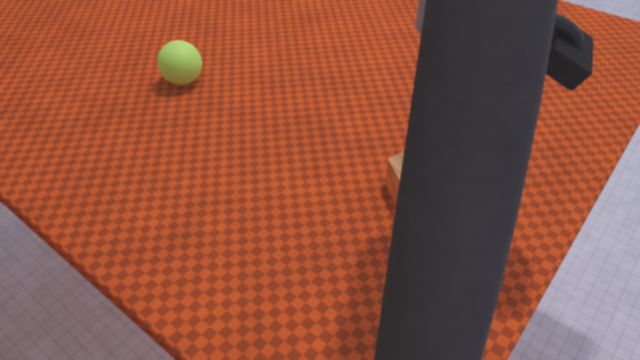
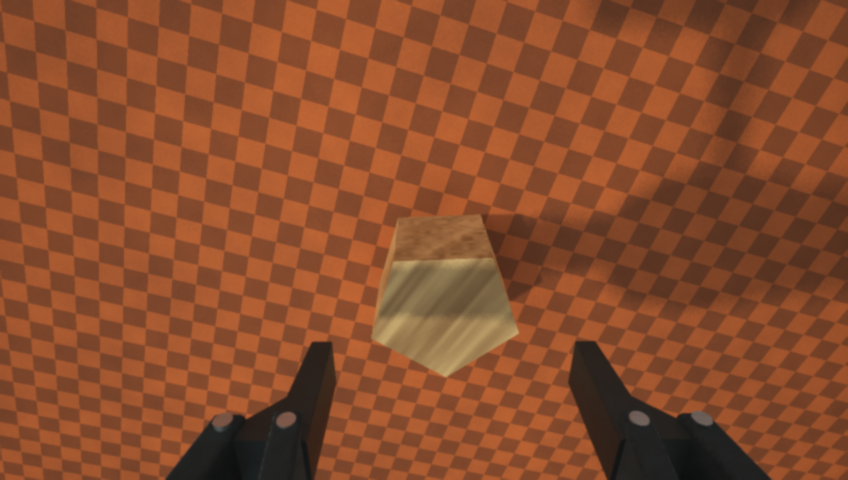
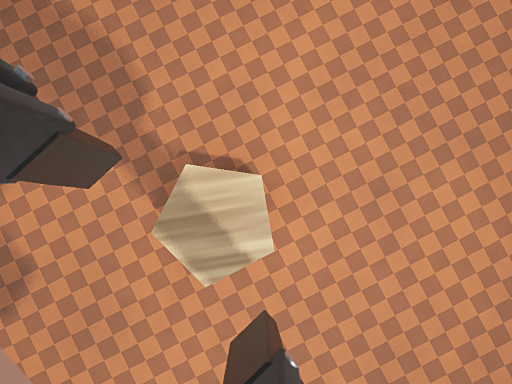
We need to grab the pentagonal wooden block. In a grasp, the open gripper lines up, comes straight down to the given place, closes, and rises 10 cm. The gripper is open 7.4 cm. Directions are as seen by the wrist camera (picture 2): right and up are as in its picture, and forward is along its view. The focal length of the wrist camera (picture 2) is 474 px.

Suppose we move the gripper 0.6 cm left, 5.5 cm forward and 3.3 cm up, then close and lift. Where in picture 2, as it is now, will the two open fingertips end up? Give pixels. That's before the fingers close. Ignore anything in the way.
(344, 253) and (516, 253)

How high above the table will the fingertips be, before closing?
1.9 cm

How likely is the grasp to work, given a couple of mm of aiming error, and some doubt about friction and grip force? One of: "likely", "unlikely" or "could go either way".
likely

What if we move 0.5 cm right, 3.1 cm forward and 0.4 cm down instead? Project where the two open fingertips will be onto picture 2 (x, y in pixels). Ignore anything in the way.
(364, 351) and (559, 351)

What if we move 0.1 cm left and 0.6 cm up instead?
(330, 344) and (567, 343)
